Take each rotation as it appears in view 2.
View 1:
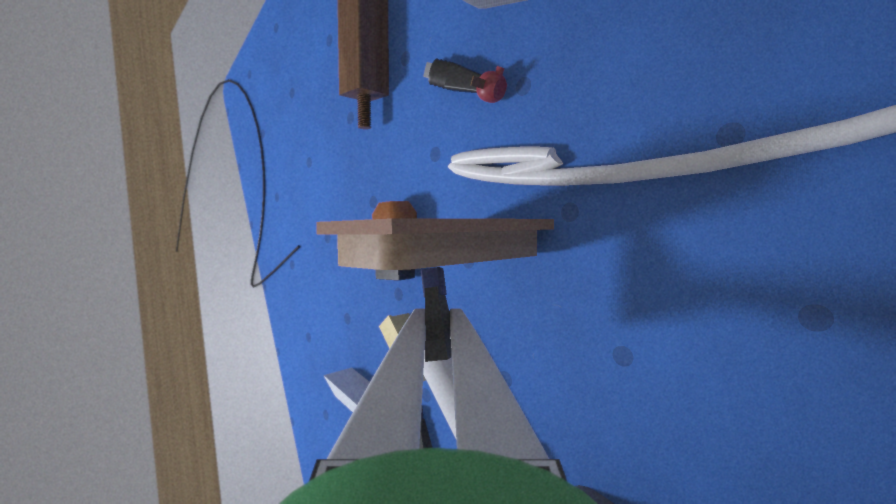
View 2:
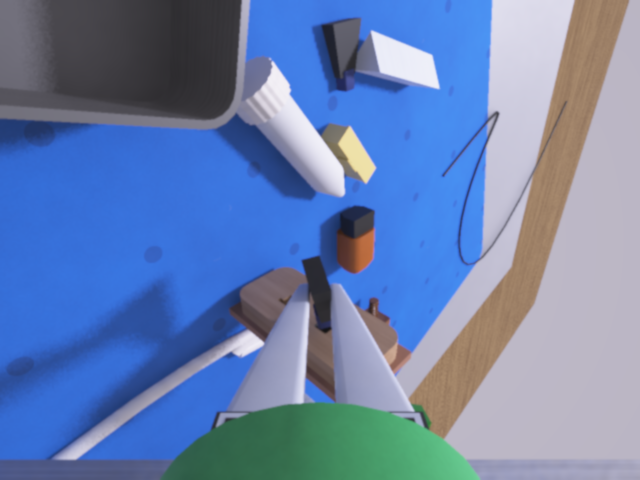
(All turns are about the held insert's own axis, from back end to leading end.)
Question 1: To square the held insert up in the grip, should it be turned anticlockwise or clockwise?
clockwise
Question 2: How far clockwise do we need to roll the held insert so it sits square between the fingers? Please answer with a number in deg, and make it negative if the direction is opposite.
+13
